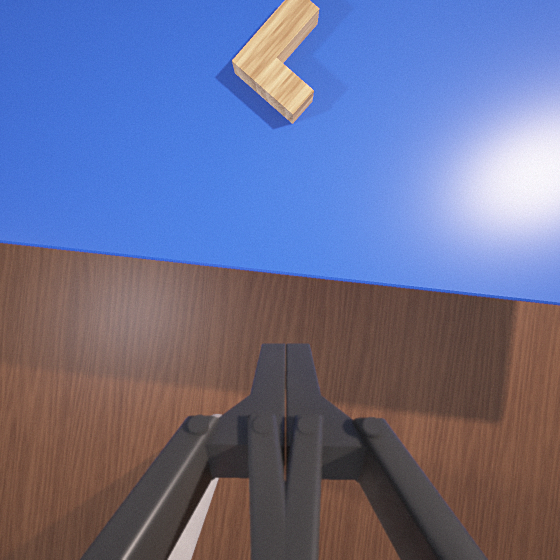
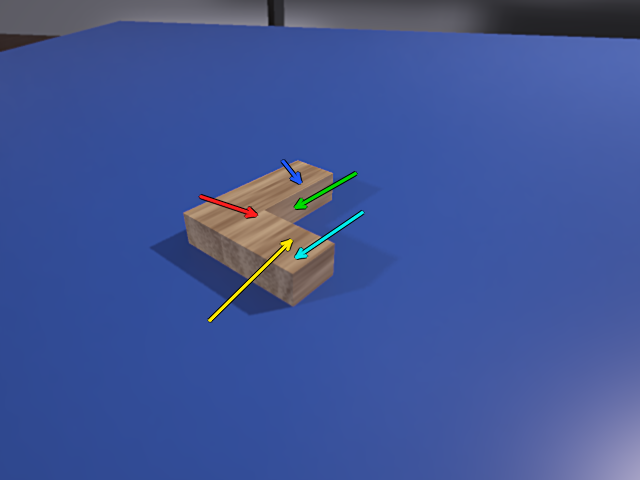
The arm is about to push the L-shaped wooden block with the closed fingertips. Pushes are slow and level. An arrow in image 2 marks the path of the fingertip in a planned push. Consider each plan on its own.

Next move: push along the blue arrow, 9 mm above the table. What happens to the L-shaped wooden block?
It slides, and turns clockwise by about 15° (seen from above).

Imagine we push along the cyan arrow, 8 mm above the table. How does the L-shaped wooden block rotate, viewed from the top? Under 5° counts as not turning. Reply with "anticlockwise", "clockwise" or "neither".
clockwise
